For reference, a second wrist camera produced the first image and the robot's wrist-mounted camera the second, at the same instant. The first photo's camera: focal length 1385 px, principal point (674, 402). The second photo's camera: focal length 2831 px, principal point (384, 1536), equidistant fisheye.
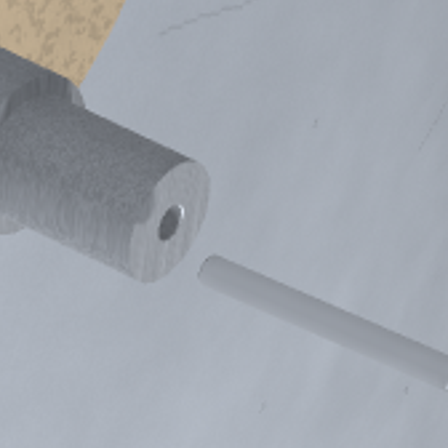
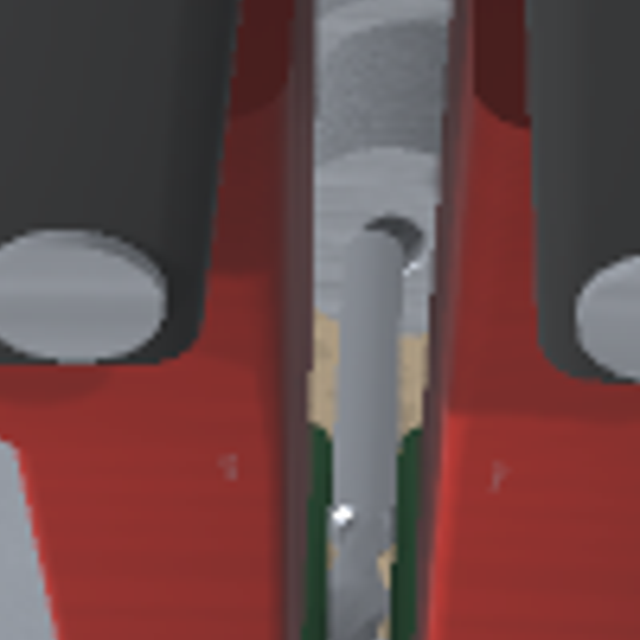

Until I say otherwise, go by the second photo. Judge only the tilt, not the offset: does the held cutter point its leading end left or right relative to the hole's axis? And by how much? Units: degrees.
3° left
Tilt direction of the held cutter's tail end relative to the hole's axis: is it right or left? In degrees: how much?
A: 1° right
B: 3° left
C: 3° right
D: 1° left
C
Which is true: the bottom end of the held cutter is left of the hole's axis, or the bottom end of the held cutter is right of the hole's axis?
left
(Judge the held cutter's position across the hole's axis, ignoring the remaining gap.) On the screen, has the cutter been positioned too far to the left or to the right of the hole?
It has been positioned too far to the left.
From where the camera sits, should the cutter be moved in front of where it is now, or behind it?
behind
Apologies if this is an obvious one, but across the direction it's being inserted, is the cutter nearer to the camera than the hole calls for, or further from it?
nearer
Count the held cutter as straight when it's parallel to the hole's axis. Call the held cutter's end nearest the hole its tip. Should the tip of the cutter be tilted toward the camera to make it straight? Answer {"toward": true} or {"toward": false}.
{"toward": true}
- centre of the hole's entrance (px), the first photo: (170, 222)
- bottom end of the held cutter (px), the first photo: (207, 269)
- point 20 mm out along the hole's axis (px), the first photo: (350, 307)
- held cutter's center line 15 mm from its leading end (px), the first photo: (344, 328)
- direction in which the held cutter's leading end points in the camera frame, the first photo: [-0.91, -0.39, 0.13]
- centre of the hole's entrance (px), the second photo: (392, 244)
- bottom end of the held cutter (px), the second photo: (373, 251)
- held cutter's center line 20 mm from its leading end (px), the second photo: (365, 453)
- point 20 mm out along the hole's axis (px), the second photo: (363, 442)
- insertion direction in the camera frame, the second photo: [0.08, -0.85, 0.53]
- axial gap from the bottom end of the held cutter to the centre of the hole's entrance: 6.5 mm
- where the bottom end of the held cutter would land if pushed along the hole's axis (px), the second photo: (382, 192)
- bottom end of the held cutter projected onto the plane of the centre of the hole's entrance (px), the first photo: (148, 241)
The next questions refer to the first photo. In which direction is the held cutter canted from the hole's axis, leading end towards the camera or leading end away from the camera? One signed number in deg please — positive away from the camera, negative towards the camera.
3
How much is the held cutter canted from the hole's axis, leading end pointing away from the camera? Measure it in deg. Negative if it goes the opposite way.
3
